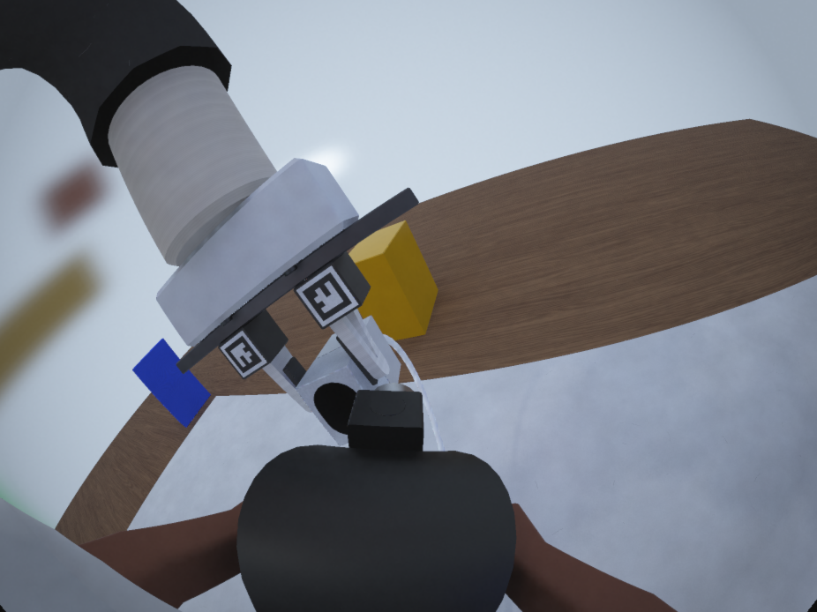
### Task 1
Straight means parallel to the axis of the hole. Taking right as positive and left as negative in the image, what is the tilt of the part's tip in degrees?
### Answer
-2°
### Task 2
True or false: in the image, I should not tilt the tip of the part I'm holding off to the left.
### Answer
True
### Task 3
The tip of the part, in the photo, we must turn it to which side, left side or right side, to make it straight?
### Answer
right
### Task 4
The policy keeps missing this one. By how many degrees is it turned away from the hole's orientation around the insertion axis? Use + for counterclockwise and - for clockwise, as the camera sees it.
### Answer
-29°
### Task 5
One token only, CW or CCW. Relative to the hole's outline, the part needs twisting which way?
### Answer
CCW
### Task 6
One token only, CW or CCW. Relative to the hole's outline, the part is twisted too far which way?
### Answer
CW
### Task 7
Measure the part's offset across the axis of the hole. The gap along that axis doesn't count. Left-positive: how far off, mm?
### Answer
-18.2 mm
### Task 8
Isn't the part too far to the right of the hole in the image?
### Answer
Yes
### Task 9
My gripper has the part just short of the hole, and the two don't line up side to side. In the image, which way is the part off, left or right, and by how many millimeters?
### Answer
Right, 18.2 mm
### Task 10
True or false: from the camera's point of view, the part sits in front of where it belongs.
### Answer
True
